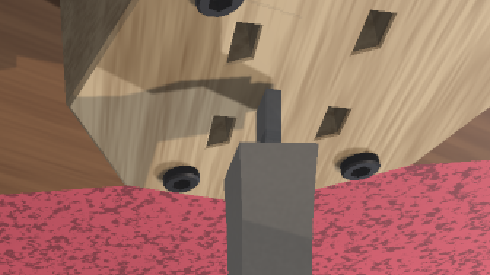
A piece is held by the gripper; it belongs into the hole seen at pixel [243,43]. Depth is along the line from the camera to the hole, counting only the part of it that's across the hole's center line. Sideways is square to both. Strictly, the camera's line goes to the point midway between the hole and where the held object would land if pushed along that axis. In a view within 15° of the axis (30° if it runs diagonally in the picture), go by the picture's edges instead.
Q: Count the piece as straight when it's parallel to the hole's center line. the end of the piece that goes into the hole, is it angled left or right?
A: right

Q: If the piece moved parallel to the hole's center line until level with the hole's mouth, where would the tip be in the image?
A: (268, 95)

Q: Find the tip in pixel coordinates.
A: (269, 99)

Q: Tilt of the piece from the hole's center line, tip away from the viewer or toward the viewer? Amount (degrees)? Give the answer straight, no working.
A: toward, 6 deg

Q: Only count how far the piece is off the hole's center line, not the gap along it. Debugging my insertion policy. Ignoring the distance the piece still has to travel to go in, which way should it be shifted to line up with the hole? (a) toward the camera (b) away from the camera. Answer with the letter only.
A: a

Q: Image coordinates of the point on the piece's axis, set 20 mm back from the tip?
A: (268, 231)

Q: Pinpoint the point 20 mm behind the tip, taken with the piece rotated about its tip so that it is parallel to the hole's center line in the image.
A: (286, 223)

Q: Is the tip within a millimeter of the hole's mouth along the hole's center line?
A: yes
